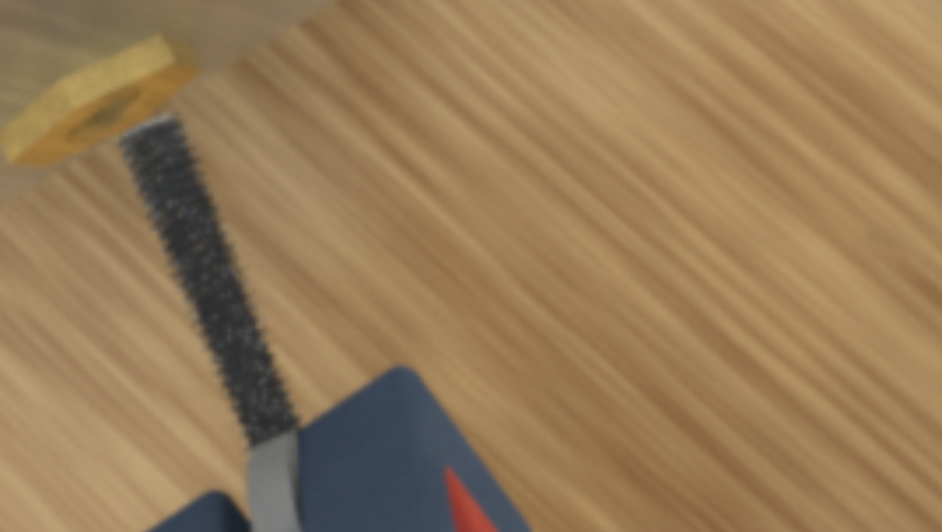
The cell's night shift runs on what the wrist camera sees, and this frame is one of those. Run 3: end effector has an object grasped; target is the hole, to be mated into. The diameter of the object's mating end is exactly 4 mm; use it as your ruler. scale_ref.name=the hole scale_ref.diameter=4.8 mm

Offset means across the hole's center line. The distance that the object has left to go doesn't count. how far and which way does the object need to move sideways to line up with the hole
1.6 mm left
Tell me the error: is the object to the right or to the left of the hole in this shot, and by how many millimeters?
To the right, 1.6 millimeters
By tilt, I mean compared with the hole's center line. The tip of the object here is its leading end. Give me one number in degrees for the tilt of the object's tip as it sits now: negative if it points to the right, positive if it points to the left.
-6°
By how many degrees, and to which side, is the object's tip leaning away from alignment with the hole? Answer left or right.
6 degrees, right
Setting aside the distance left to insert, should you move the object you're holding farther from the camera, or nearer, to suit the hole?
Farther
